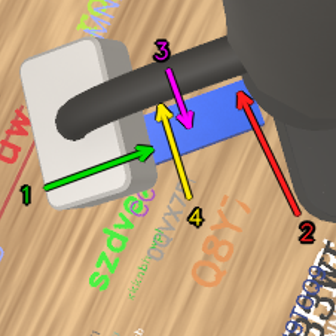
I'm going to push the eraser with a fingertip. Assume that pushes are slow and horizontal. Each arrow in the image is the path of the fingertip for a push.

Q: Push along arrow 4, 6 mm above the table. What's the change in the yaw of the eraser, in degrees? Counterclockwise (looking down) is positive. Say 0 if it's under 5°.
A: -52
